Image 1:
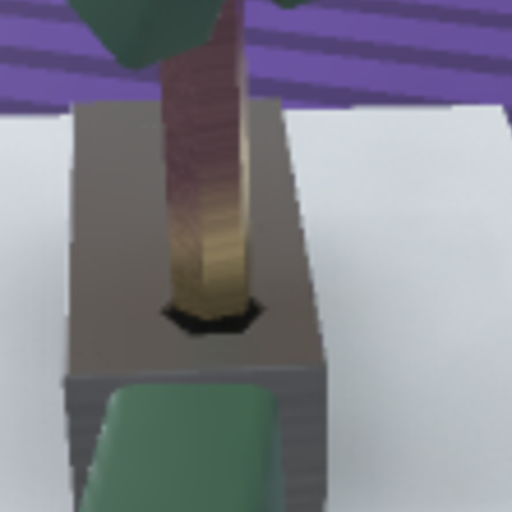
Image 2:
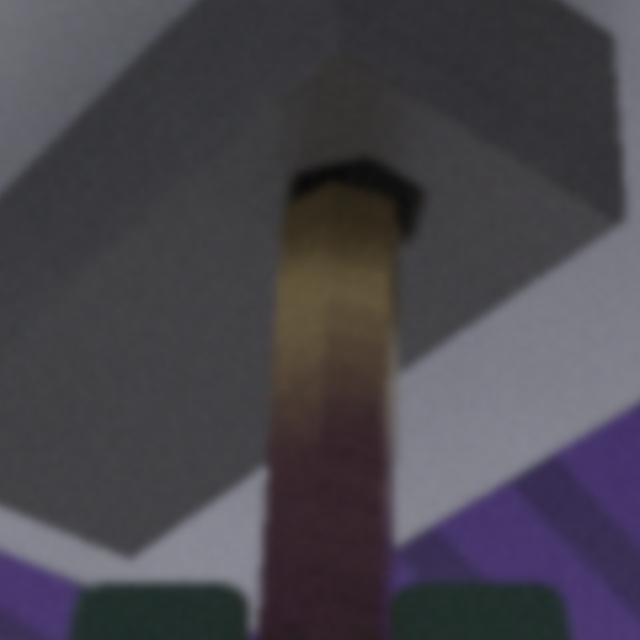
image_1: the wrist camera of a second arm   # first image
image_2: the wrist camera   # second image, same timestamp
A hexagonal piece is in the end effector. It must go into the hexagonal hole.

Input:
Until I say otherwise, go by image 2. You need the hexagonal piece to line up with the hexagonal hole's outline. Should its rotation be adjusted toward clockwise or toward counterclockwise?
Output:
It should be adjusted toward clockwise.

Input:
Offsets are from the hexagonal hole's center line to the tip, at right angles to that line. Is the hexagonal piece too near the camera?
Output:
No

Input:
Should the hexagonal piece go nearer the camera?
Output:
Yes

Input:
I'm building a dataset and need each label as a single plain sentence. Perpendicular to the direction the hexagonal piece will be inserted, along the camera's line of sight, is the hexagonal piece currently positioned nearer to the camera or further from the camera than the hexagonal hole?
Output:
It is positioned further from the camera.

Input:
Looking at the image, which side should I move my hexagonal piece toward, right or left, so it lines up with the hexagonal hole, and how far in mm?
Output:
Right, 0.9 mm

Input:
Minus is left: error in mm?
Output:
-0.9 mm
